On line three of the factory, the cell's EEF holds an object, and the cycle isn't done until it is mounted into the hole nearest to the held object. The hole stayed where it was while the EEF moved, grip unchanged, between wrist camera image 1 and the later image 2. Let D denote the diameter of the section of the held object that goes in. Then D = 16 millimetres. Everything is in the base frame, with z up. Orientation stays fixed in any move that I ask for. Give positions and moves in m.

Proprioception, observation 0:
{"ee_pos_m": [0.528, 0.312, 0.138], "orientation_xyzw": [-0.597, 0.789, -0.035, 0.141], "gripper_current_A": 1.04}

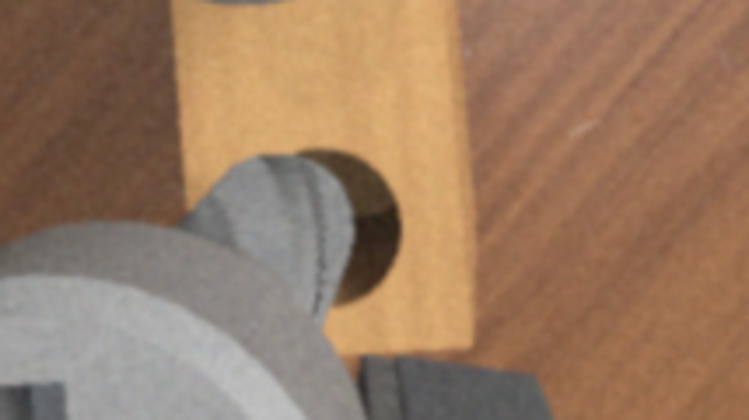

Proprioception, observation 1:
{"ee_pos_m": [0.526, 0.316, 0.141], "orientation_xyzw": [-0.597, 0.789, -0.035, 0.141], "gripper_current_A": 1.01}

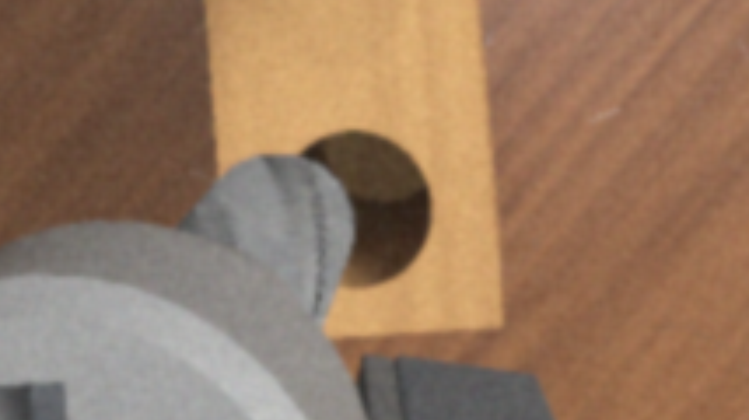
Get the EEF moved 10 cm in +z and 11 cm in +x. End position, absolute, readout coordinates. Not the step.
[0.636, 0.316, 0.241]
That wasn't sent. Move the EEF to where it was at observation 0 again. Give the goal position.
[0.528, 0.312, 0.138]
